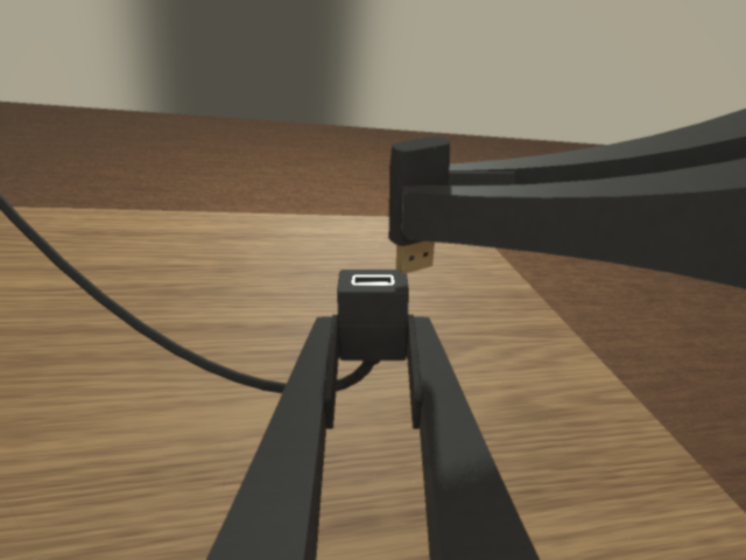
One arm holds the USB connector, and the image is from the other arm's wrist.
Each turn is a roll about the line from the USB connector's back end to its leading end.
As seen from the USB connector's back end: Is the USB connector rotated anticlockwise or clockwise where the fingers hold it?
Anticlockwise
